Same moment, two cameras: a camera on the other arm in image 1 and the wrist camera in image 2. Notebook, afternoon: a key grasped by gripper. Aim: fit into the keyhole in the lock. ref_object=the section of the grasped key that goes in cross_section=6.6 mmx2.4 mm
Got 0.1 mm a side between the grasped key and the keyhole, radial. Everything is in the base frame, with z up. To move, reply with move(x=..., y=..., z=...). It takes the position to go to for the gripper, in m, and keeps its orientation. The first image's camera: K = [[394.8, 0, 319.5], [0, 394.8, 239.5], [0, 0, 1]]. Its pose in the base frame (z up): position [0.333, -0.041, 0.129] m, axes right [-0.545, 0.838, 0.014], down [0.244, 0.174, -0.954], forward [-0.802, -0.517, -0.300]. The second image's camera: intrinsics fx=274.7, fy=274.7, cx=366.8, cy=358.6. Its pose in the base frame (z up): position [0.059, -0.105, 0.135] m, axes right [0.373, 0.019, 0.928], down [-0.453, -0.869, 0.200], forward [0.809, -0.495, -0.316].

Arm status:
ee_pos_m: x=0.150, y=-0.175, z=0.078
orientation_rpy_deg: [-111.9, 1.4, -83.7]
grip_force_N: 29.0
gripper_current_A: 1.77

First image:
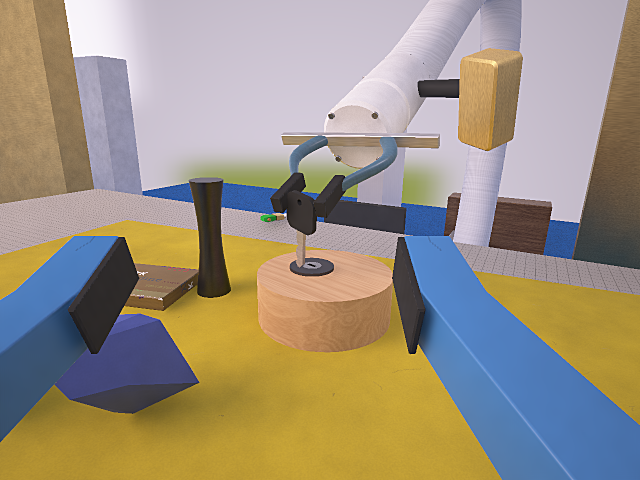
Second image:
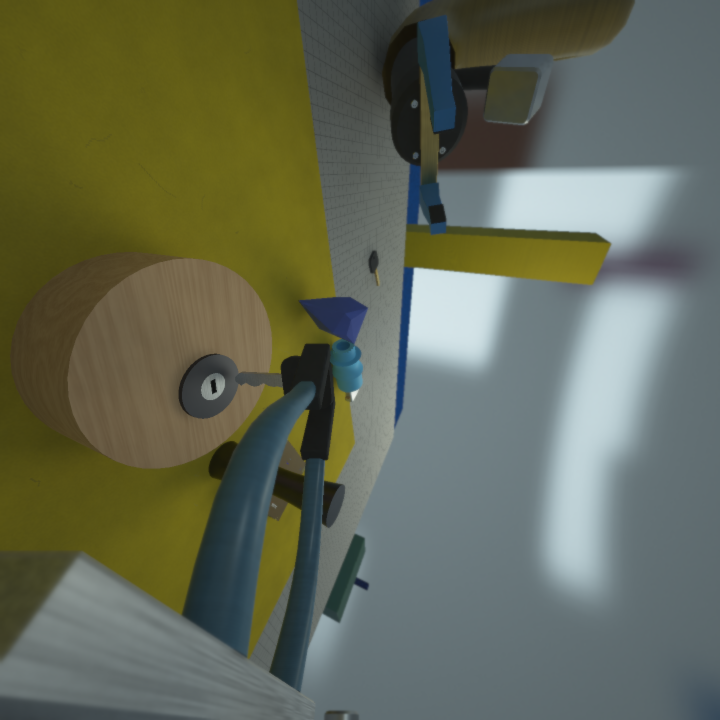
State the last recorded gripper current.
1.77 A
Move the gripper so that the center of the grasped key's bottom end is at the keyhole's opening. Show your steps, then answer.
Now at x=0.150, y=-0.175, z=0.078
Move by x=-0.011, y=0.002, z=-0.002
x: 0.150 - 0.011 = 0.139
y: -0.175 + 0.002 = -0.173
z: 0.078 - 0.002 = 0.076
Answer: move(x=0.139, y=-0.173, z=0.076)
